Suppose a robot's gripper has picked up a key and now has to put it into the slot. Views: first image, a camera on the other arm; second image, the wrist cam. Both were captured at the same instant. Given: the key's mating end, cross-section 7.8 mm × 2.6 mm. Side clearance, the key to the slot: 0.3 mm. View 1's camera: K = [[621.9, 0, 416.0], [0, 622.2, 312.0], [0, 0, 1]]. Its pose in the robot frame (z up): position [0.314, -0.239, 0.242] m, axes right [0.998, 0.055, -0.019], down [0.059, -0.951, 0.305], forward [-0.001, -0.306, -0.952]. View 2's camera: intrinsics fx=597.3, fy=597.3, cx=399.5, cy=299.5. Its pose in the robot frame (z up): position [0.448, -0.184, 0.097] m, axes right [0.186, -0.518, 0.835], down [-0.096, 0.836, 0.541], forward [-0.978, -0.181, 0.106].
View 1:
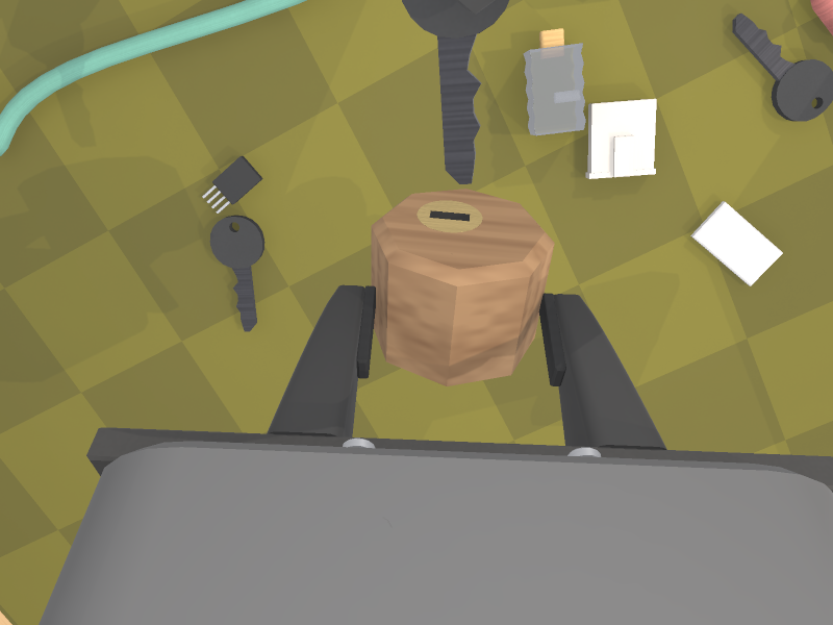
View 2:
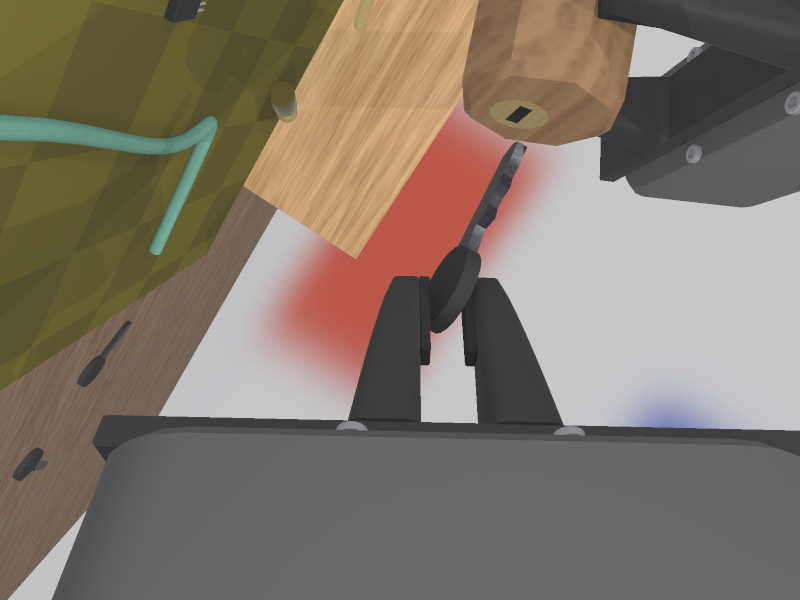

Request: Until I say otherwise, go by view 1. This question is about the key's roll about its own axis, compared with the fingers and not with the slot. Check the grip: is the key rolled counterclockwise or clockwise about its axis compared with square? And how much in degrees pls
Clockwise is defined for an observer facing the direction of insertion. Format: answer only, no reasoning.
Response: clockwise, 15 degrees

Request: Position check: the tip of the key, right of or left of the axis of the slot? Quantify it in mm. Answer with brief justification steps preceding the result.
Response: Tip at (465, 182), slot at (449, 216)
Gap along the axis ≈ 8.2 mm
Pushed straight in, it lands at (462, 219)
Its miss has a component of 12.7 px right
Scale that way ≈ 4.78 px/mm
Offset = 12.7 / 4.78 = 2.7 mm
Answer: right, 2.7 mm

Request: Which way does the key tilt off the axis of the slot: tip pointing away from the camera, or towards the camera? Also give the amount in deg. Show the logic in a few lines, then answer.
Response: If it were straight, the key would be seen about 65° from end-on
It's seen about 78° from end-on
Its back end leans 78 - 65 = 13° away from the camera, so its tip points towards the camera
Answer: towards, 13 degrees

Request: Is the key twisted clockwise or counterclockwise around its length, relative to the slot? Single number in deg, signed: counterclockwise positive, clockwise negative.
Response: -2

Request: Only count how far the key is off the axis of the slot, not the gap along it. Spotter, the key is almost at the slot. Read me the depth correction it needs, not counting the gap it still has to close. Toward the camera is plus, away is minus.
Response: -0.8 mm

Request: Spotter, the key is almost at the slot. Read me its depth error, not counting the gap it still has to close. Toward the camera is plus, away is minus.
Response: +0.8 mm
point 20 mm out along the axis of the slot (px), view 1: (458, 122)
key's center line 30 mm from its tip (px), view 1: (458, 17)
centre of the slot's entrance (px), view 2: (518, 114)
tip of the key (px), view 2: (520, 144)
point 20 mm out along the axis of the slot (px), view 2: (502, 195)
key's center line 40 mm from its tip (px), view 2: (442, 300)
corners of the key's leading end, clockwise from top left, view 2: (513, 143), (517, 141), (527, 147), (522, 148)
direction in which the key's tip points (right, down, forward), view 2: [0.45, -0.89, 0.04]
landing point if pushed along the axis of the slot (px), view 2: (526, 111)
